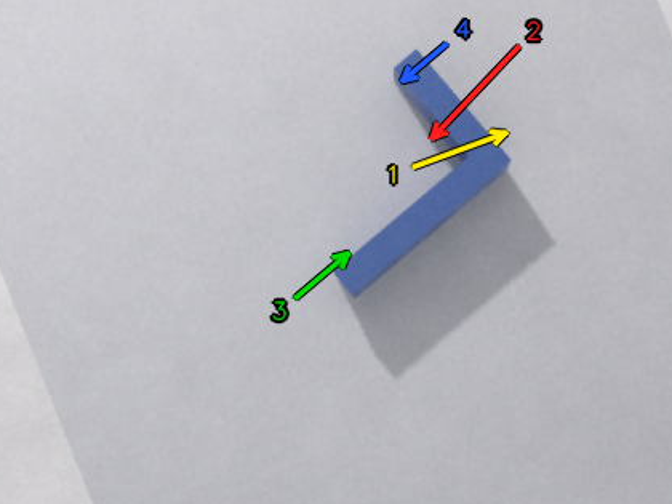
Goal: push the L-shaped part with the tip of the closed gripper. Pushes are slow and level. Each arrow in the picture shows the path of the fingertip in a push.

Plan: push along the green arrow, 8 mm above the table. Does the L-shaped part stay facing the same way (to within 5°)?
Yes.
